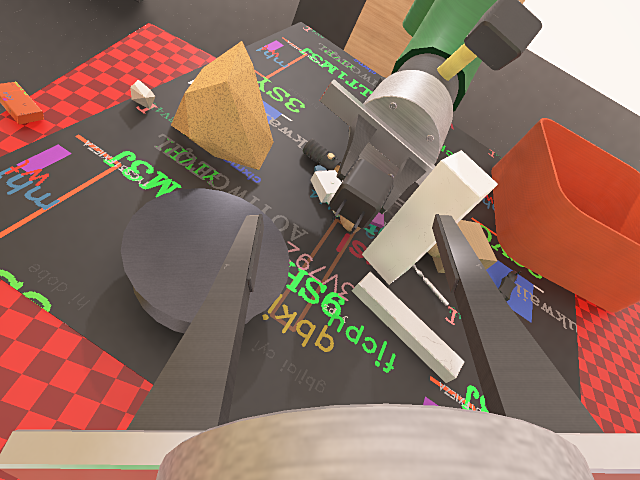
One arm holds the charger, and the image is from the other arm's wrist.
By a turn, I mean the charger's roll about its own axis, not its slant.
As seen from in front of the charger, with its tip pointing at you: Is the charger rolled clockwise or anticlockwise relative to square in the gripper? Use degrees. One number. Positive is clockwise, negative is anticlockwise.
-7.9
